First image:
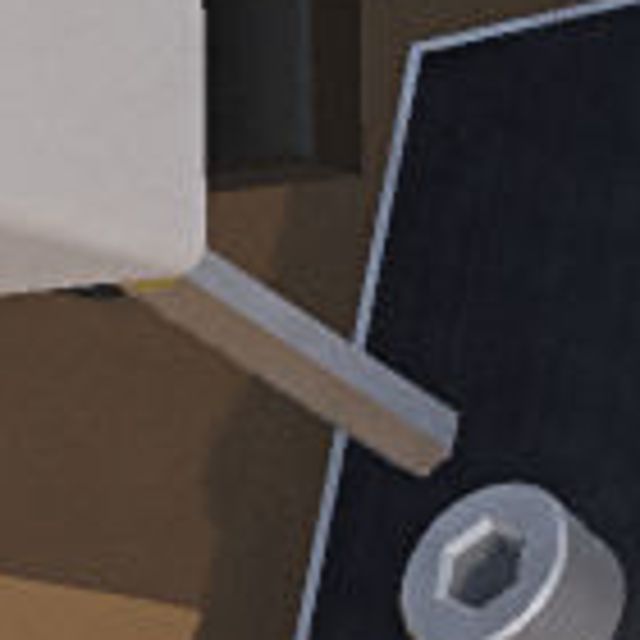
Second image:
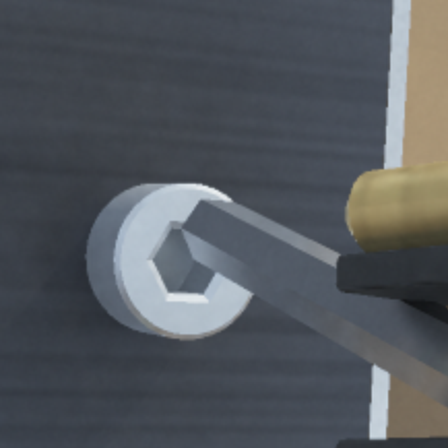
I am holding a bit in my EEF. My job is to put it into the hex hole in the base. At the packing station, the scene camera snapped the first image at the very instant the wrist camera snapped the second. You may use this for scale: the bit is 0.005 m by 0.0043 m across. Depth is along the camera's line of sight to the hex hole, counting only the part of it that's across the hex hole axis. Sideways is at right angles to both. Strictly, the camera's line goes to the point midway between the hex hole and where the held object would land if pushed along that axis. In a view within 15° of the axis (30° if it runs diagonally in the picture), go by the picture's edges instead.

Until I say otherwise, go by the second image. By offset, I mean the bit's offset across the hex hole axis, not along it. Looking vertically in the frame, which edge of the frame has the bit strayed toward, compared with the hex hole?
The top edge

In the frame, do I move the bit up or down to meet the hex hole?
down

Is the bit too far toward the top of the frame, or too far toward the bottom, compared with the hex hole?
Too far toward the top

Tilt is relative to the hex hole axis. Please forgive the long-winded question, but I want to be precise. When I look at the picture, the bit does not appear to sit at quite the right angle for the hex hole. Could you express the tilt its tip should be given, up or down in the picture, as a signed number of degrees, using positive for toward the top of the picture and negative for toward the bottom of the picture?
-10°

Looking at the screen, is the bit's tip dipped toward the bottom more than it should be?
No

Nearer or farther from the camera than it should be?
nearer

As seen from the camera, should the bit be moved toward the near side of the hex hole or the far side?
far

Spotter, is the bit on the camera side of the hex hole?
Yes
